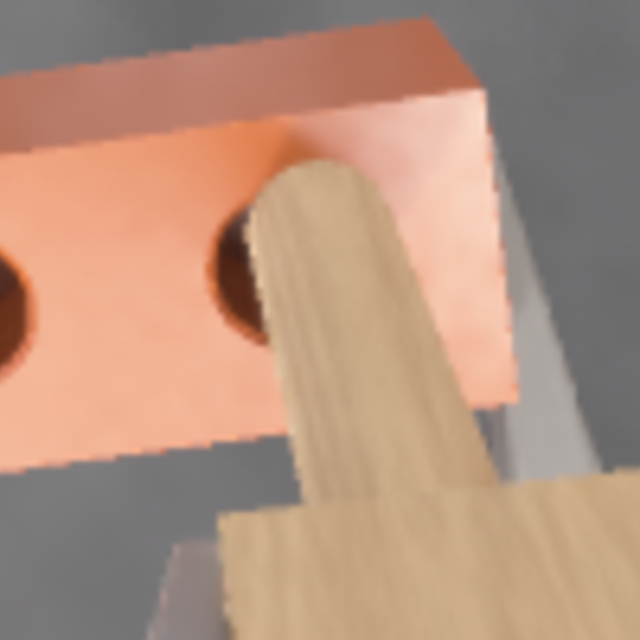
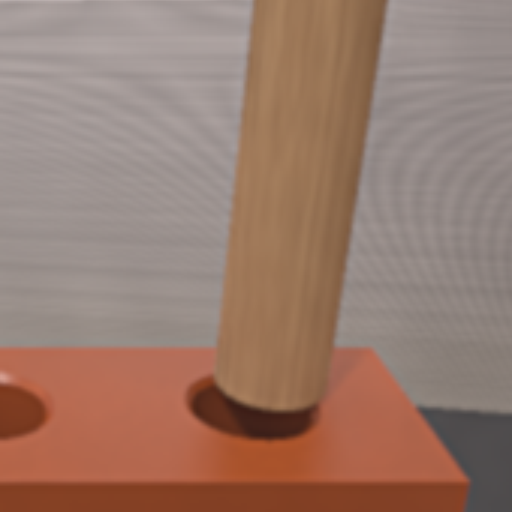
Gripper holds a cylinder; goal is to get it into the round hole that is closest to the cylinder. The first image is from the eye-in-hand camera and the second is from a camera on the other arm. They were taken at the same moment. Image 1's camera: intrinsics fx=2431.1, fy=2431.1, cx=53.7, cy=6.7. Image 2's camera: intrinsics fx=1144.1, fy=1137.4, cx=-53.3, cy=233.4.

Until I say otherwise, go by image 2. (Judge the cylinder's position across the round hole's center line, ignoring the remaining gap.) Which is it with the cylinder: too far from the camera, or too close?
Too far from the camera, 4 mm.
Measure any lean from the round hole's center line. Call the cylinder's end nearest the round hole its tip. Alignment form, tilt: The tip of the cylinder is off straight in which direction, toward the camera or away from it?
The tip is off straight by 3.0° away from the camera.
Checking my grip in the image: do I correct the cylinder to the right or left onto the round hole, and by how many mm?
Left, 1 mm
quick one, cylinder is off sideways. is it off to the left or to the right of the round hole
to the right
